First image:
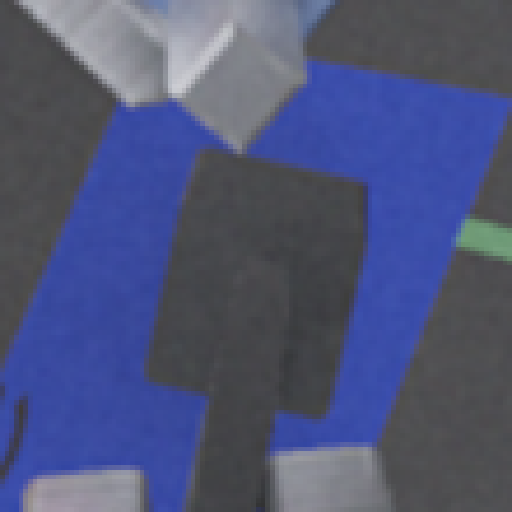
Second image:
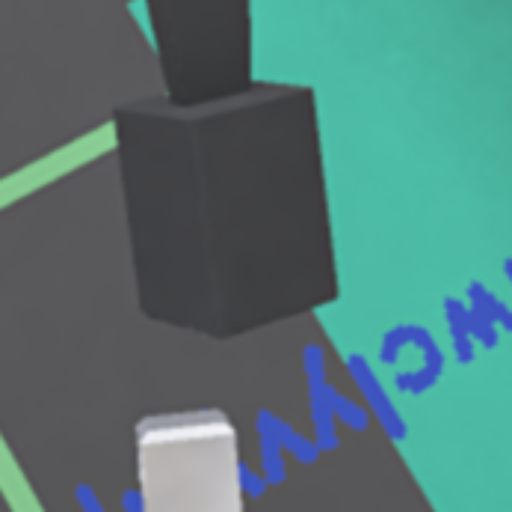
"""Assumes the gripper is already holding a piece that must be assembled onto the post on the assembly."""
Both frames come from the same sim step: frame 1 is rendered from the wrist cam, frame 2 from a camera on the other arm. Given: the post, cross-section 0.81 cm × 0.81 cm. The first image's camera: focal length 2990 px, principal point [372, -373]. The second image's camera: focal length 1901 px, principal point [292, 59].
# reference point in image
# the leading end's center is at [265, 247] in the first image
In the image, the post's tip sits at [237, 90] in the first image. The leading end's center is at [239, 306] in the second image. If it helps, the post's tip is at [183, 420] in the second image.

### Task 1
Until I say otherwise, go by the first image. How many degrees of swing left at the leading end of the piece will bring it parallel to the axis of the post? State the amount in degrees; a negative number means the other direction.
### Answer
3
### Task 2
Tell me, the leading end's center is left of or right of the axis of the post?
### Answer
Right
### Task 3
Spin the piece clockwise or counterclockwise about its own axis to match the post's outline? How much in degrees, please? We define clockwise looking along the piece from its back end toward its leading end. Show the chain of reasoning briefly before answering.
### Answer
Across its leading end, its midline runs from [179, 228] to [352, 267]
Matched to the post, that would run from [198, 190] to [332, 305]
So it's rolled about 28° counterclockwise
Answer: 28 degrees clockwise
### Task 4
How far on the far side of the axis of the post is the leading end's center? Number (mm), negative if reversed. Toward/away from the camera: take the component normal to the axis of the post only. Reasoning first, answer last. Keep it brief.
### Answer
The first image: leading end at [265, 247], post at [237, 90]
The second image: leading end at [239, 306], post at [183, 420]
Let g be the gap along the axis, d the offset away from the first image's camera, and s the offset to the right in the first image
s ≈ 1.1 mm
In the first image it looks 12.4 mm out along the axis: 0.3 g + 0.95 d - 0.01 s = 12.4
In the second image it looks 9.7 mm out along the axis: 0.98 g + 0.14 d + 0.13 s = 9.7
Solving: g = 8.3 mm, d = 10.5 mm
Answer: 10.5
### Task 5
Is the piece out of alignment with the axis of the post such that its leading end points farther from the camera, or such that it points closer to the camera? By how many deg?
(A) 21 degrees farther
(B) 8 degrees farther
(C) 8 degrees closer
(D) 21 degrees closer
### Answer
B
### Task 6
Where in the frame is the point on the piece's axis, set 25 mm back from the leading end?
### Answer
[252, 326]
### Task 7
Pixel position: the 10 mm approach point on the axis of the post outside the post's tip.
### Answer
[241, 129]
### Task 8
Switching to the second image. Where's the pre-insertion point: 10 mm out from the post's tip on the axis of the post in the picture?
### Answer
[173, 306]
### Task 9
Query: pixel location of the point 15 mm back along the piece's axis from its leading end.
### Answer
[218, 149]
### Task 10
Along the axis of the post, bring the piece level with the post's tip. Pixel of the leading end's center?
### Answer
[247, 395]
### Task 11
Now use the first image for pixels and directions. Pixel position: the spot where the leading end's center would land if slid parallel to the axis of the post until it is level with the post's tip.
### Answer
[262, 212]
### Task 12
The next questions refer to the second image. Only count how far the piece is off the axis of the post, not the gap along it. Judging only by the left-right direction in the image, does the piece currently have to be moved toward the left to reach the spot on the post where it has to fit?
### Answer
Yes
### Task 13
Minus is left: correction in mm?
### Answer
-5.9 mm
